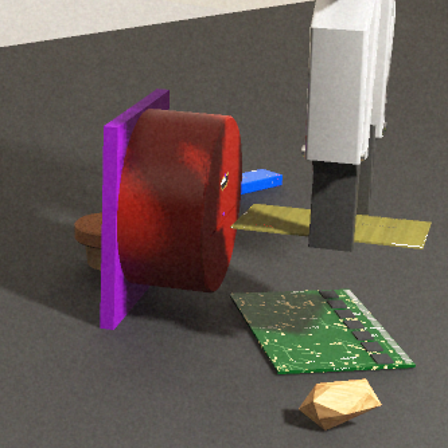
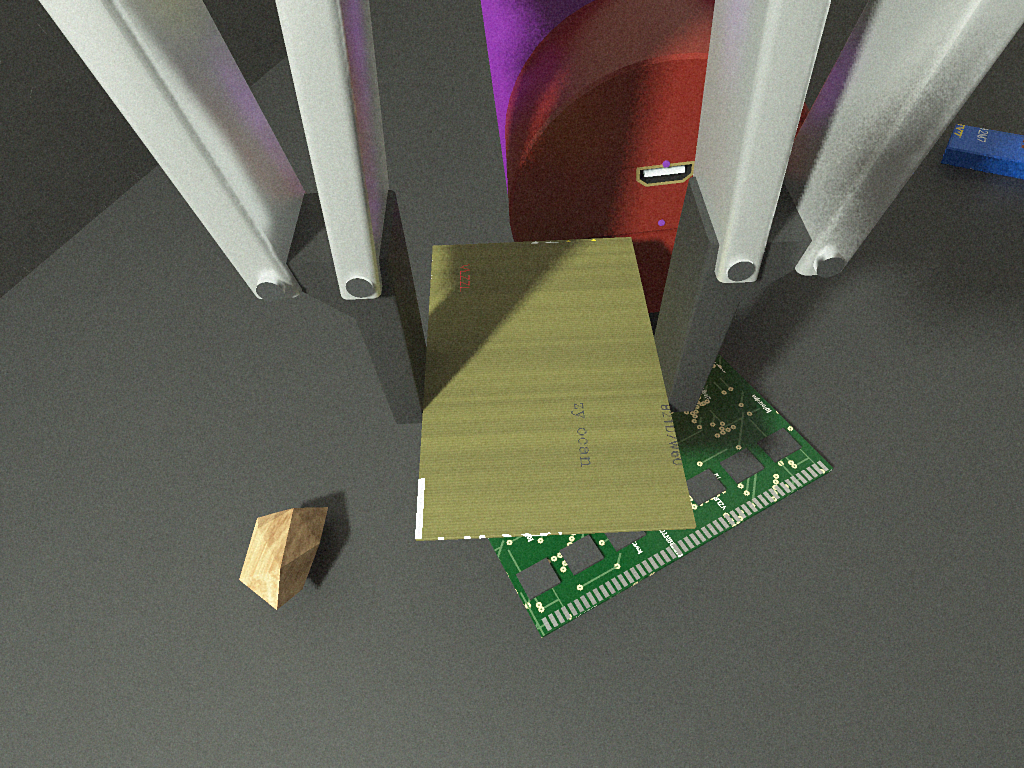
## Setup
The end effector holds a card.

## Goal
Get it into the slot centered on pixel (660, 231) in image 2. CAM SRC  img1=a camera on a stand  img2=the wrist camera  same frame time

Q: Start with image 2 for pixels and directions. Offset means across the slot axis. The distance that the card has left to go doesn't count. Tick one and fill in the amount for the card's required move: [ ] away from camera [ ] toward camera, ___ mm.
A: Away from camera, 21.1 mm
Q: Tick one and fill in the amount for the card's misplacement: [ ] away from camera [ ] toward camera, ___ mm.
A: Toward camera, 21.1 mm
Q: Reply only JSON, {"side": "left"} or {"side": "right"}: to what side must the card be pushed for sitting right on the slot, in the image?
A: {"side": "right"}
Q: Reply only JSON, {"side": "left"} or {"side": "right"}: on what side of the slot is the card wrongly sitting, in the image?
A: {"side": "left"}
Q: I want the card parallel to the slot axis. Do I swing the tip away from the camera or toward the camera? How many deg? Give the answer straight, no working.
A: 0°
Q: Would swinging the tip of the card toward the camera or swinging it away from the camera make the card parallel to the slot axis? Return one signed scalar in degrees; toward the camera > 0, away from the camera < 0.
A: 0
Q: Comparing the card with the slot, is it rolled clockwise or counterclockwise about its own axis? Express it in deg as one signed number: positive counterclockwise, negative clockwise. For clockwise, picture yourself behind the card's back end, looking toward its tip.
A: -5
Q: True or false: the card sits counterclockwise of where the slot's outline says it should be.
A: False.
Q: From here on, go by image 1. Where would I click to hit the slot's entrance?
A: (222, 220)
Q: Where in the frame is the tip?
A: (242, 215)
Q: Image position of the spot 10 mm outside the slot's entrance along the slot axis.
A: (242, 222)
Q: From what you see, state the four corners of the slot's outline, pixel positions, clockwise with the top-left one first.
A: (234, 205), (234, 207), (210, 237), (210, 234)
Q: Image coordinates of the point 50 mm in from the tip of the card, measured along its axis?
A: (348, 226)
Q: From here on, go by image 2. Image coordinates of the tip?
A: (531, 242)
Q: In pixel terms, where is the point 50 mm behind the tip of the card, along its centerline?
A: (543, 386)
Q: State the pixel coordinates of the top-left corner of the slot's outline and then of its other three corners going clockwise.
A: (574, 239), (748, 220), (748, 223), (574, 242)
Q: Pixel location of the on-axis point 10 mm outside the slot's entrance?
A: (666, 253)
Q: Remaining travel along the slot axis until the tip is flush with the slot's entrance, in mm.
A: 17.7 mm
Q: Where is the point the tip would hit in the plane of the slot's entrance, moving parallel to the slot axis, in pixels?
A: (528, 202)
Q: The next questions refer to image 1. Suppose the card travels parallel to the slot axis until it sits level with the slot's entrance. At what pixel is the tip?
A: (206, 211)
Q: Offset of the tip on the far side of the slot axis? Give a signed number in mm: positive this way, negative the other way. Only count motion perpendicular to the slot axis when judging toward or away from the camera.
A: -42.0
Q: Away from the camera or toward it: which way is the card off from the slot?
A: toward
